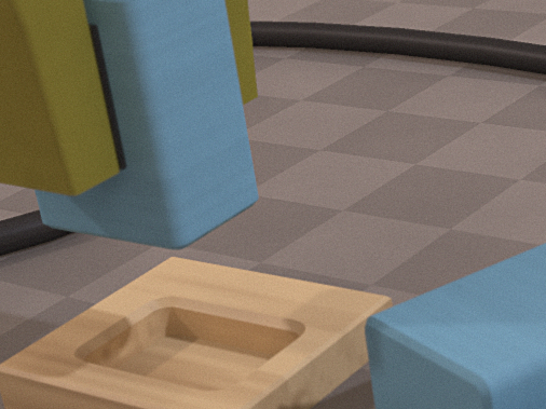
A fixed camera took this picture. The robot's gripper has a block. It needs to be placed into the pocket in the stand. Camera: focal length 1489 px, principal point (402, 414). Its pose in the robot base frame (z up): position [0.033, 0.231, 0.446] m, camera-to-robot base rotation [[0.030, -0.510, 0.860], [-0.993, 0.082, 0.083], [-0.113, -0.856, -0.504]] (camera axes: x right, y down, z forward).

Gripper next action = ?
Shift the block 1.8 mm to the right and 2.0 mm toward the viewer. Then push it straight in.
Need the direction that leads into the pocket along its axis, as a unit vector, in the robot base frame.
[0.00, 0.00, -1.00]
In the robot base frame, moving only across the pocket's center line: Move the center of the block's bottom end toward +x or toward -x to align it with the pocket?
-x
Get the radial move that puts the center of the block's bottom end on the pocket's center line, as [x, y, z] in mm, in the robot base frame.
[-1.5, -2.2, 0.0]
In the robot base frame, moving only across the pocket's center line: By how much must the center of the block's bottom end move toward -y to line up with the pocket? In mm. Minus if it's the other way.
2.2
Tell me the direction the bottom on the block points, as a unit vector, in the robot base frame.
[0.00, 0.00, -1.00]
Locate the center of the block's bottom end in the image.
(151, 215)
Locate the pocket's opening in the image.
(189, 340)
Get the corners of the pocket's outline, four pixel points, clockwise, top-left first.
(74, 354), (162, 297), (304, 326), (221, 389)
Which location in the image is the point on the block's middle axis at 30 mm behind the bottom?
(111, 26)
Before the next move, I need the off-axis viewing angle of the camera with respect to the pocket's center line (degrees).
64 deg
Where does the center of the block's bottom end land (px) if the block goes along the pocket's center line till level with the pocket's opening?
(177, 337)
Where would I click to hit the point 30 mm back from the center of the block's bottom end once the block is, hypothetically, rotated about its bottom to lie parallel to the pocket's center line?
(111, 26)
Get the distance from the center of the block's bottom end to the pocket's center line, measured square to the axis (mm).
2.7 mm
